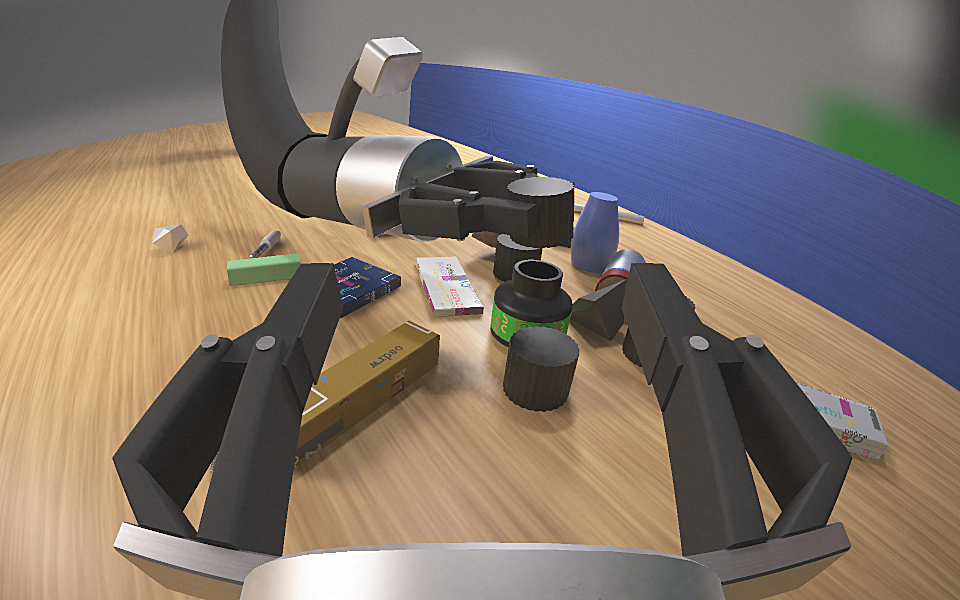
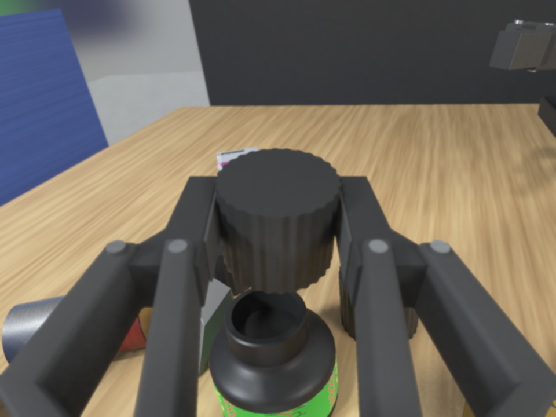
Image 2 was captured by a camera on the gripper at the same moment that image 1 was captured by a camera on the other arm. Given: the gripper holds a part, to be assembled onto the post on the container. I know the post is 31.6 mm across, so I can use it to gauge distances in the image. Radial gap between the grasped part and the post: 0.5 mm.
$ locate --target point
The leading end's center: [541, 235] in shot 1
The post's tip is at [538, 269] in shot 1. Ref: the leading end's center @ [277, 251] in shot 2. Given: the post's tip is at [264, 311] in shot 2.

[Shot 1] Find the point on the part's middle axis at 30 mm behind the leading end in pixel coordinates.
[540, 186]
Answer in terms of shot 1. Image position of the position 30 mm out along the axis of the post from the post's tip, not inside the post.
[545, 224]
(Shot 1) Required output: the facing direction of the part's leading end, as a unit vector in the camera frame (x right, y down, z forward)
[0.07, 0.86, 0.50]
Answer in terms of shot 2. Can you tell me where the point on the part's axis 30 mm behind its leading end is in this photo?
[277, 179]
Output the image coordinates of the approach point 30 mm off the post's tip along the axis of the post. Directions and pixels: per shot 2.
[253, 248]
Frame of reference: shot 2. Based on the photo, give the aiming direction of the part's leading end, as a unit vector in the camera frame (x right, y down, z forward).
[0.00, 0.79, 0.61]
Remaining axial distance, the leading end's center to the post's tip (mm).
26.0 mm
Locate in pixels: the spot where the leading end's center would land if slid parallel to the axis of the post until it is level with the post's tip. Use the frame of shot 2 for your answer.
[285, 306]
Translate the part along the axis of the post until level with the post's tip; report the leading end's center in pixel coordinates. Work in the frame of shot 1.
[535, 274]
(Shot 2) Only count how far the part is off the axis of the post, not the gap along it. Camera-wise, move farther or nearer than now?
Nearer
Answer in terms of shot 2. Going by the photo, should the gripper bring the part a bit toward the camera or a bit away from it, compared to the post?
A bit toward the camera, 1.0 mm.
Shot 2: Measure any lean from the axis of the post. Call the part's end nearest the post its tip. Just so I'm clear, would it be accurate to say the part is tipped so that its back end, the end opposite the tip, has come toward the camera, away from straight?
Yes
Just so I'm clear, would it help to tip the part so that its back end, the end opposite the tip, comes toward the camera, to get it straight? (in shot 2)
No
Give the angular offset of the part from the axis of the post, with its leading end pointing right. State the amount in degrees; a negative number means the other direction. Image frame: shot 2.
-5.7
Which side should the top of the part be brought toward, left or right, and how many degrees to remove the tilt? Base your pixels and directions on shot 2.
Left, 5.7°
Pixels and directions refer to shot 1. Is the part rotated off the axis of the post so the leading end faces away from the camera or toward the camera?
Away
